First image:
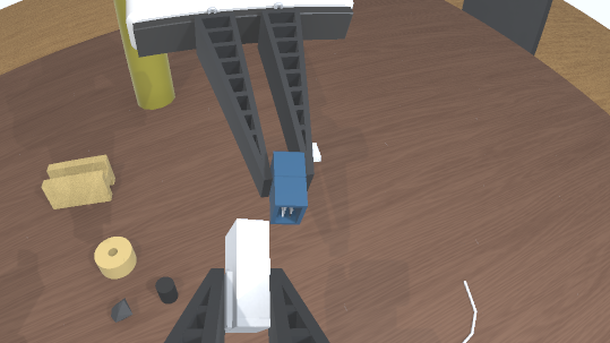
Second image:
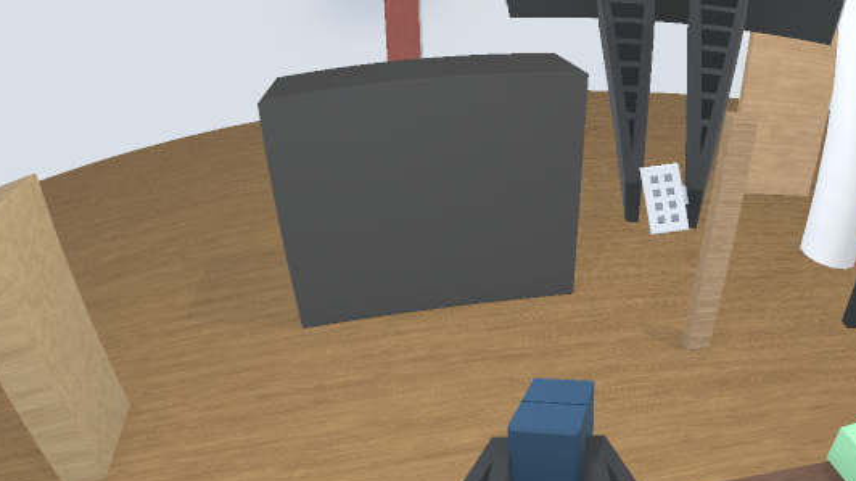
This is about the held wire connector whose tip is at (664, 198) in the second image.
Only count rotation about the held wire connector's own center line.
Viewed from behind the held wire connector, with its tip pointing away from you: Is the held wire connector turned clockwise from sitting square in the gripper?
yes
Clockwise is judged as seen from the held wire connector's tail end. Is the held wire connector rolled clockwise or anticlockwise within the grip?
clockwise
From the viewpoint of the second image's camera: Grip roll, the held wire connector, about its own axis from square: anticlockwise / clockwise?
anticlockwise
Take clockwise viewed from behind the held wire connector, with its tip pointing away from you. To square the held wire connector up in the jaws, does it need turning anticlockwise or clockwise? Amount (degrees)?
anticlockwise, 14°
